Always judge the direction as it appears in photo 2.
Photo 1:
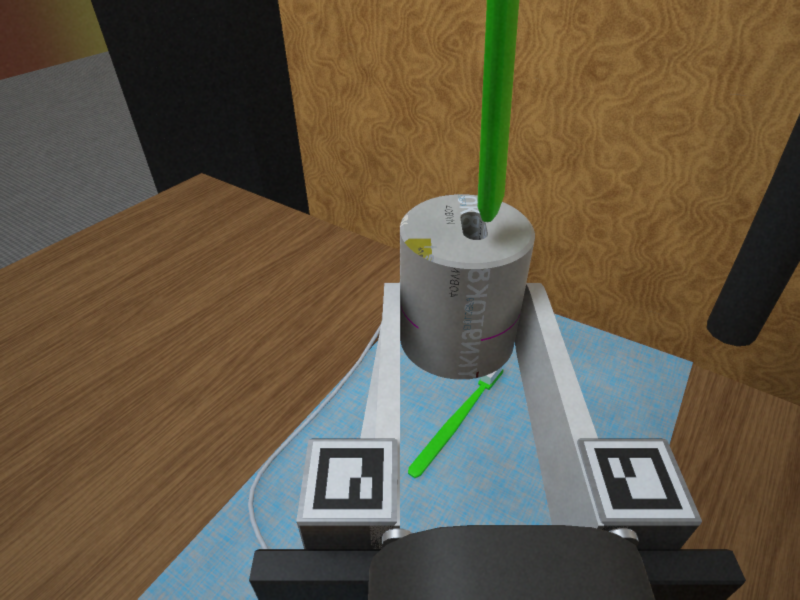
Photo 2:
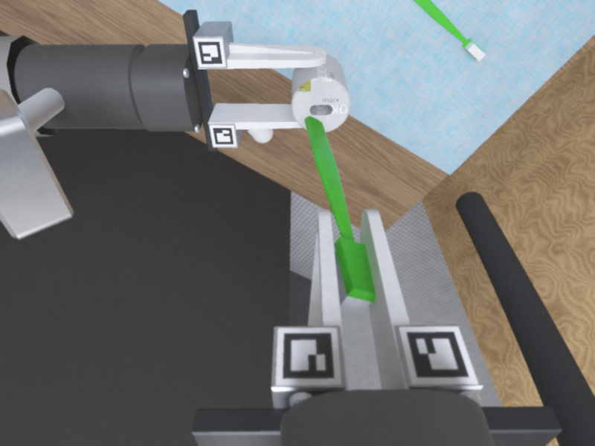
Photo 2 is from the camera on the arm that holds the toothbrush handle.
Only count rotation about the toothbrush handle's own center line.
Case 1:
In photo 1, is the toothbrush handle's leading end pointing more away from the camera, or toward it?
Away

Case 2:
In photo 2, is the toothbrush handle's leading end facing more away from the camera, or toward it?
Away

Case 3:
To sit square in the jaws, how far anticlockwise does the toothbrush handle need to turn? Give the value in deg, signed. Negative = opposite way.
26
